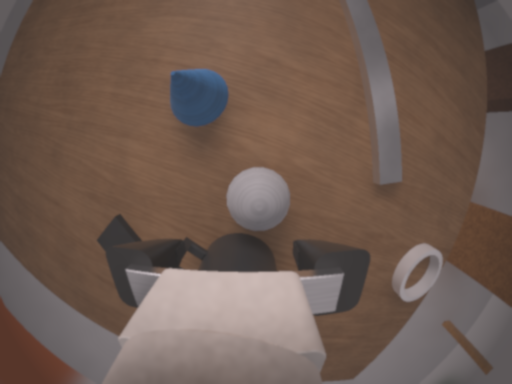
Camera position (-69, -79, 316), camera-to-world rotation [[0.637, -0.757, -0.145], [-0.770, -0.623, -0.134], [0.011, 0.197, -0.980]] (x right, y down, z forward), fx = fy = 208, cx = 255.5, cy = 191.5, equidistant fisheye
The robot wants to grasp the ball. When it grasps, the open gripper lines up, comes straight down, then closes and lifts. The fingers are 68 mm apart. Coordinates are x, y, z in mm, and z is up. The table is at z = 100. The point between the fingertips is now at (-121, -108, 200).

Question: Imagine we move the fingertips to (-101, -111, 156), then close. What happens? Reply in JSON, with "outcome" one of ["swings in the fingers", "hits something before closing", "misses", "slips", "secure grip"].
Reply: {"outcome": "slips"}

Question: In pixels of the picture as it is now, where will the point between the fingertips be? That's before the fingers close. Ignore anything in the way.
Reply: (259, 208)

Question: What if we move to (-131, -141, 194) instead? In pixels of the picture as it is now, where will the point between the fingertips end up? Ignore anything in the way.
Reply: (267, 279)

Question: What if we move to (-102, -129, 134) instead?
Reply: (273, 214)
